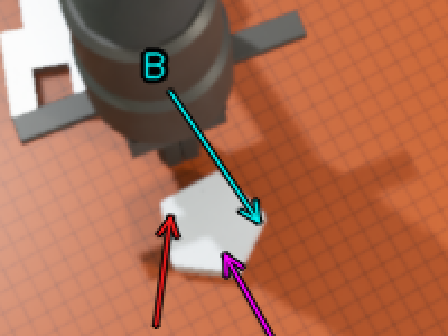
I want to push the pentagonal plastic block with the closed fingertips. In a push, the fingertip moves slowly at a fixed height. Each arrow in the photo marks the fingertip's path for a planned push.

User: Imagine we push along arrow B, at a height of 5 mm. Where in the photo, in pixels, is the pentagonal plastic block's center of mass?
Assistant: [211, 228]

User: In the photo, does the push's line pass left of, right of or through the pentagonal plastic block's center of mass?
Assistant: Right of it

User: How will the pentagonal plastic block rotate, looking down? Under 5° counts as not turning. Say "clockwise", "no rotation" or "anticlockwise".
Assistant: clockwise
